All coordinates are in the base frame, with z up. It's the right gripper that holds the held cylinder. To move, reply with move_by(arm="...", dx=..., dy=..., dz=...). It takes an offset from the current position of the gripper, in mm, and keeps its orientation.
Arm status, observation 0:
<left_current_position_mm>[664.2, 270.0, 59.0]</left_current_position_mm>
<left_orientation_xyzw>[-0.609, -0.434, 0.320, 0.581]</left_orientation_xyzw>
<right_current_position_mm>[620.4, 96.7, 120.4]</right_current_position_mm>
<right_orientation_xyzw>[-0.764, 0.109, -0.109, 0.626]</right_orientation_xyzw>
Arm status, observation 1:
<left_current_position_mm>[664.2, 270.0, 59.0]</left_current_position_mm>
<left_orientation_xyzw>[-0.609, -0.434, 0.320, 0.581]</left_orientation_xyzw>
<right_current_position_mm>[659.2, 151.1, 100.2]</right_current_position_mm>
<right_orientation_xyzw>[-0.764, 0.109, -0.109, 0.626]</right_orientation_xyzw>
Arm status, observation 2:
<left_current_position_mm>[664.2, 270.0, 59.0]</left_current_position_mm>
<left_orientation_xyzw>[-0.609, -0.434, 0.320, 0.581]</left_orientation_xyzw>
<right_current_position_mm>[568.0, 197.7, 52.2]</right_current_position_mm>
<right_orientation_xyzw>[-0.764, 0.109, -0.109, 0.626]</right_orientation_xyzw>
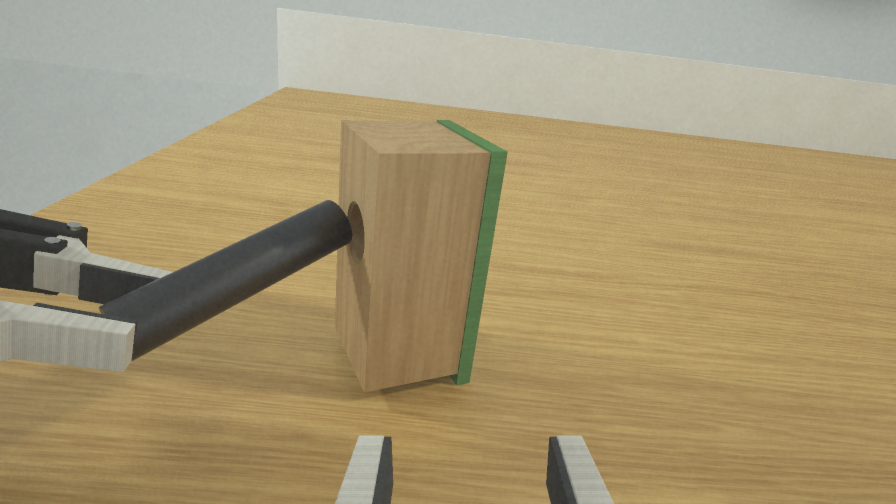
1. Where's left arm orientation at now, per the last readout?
[-0.609, -0.434, 0.320, 0.581]

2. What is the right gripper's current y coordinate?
197.7 mm

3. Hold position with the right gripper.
move_by(arm="right", dx=0.0, dy=0.0, dz=0.0)

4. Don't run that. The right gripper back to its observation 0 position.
move_by(arm="right", dx=52.4, dy=-101.0, dz=68.2)
